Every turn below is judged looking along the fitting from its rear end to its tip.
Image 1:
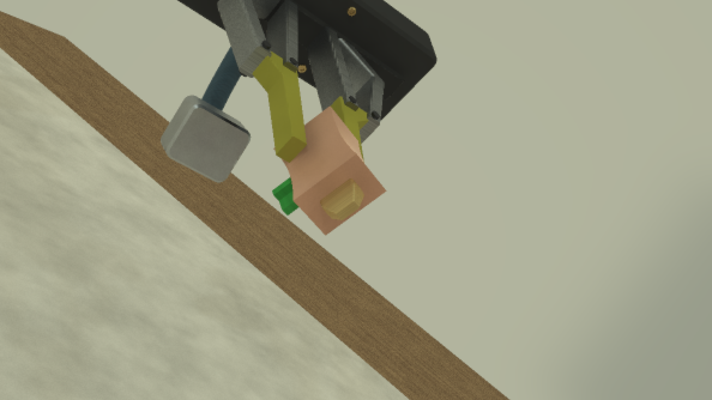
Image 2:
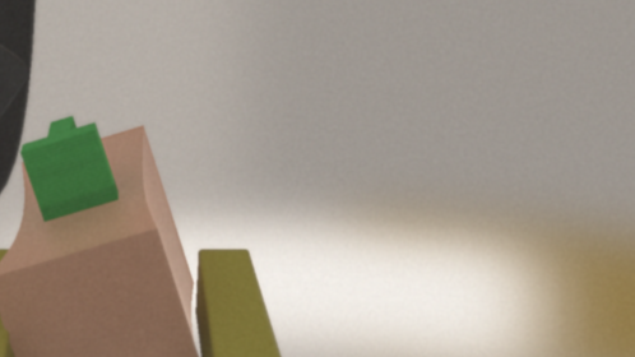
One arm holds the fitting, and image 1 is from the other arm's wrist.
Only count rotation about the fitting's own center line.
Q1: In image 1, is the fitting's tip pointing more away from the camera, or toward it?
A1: Toward
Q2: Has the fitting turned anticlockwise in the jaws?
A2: Yes
